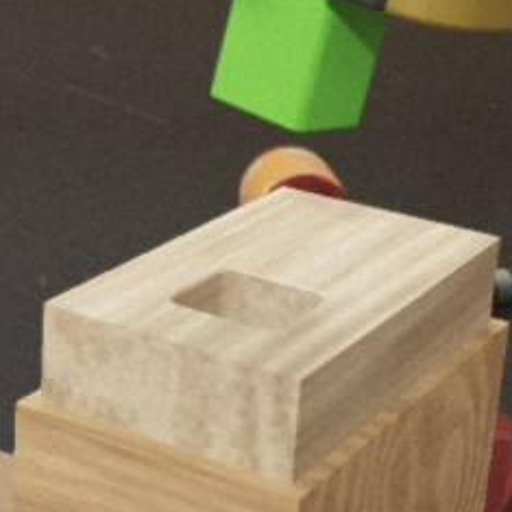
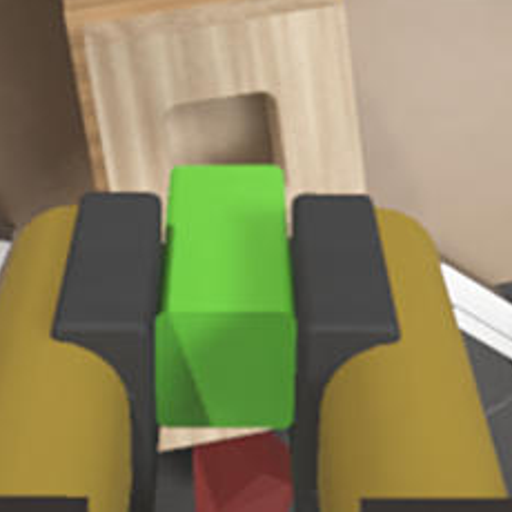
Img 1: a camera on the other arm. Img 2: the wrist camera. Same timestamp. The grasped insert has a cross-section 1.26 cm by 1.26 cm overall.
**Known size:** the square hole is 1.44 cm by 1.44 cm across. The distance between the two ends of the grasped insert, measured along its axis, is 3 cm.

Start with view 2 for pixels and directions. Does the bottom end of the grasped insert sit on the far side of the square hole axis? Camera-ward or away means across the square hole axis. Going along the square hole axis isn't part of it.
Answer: No
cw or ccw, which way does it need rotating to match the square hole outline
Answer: ccw
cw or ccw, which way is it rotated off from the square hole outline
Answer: cw
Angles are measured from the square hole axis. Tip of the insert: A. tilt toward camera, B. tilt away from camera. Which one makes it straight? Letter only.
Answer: B
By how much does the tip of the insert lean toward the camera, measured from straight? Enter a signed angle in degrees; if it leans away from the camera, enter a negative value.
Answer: 4°
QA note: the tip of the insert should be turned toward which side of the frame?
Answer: Left
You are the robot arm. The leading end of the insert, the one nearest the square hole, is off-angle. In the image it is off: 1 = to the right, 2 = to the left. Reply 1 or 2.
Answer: 1
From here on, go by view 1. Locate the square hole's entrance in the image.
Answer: x=250, y=297
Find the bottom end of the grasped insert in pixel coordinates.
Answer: x=285, y=108
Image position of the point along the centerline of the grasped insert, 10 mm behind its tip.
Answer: x=307, y=21
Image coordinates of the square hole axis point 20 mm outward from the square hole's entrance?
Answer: x=263, y=131
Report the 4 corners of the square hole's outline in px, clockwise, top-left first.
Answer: x=165, y=300, x=227, y=266, x=332, y=294, x=275, y=331
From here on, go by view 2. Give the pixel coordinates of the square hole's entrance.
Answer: x=226, y=152
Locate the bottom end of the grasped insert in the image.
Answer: x=226, y=216
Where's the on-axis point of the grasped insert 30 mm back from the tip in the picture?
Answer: x=225, y=369
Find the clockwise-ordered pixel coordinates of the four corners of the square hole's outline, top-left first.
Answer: x=162, y=109, x=274, y=90, x=288, y=194, x=179, y=214
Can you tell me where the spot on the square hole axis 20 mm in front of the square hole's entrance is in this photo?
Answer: x=248, y=207
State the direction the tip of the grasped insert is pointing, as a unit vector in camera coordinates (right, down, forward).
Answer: [-0.01, -0.39, 0.92]
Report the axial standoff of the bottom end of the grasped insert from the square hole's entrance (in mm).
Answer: 23.3 mm
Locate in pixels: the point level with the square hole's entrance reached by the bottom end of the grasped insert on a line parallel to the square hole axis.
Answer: x=203, y=151
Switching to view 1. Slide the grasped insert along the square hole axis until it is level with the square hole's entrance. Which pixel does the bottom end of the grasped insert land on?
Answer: x=268, y=305
